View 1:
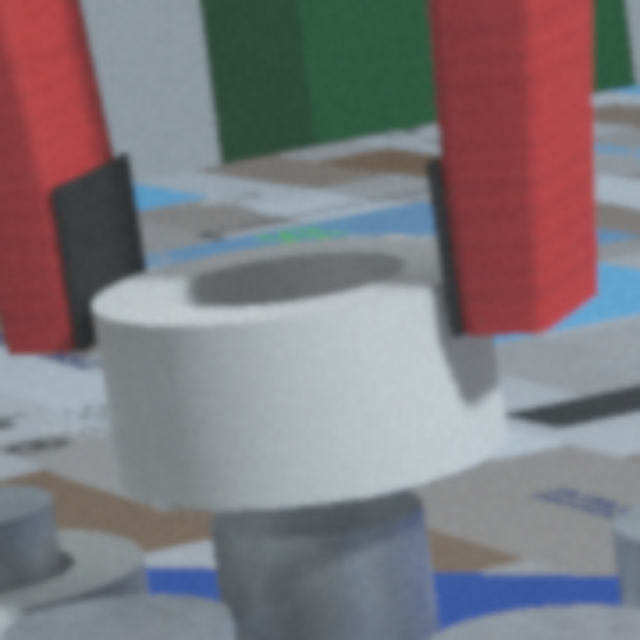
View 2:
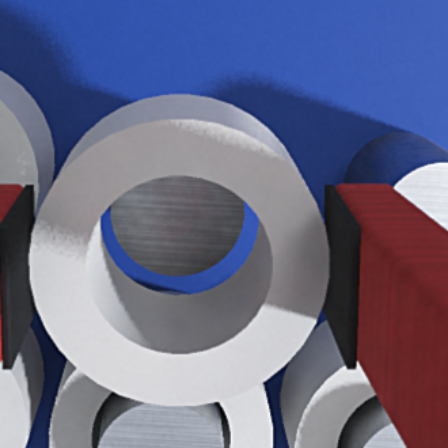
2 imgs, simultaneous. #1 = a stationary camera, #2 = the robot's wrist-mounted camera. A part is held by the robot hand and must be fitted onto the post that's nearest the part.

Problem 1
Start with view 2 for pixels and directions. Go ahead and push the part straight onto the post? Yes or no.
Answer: Yes. It's lined up and straight, so push it straight on.
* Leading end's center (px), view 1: (312, 459)
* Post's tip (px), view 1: (315, 511)
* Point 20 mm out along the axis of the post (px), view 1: (290, 318)
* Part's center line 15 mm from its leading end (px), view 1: (290, 315)
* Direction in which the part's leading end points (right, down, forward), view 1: [0.17, 0.98, 0.11]
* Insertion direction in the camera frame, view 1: [0.15, 0.99, 0.09]
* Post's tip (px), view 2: (177, 211)
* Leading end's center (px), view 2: (179, 219)
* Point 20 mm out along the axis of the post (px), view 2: (178, 253)
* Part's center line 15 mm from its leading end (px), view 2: (179, 255)
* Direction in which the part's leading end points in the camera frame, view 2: [0.00, -0.14, 0.99]
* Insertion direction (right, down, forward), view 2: [-0.01, -0.11, 0.99]
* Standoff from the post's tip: 5.4 mm
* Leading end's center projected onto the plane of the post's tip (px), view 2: (179, 209)
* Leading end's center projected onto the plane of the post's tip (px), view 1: (319, 511)
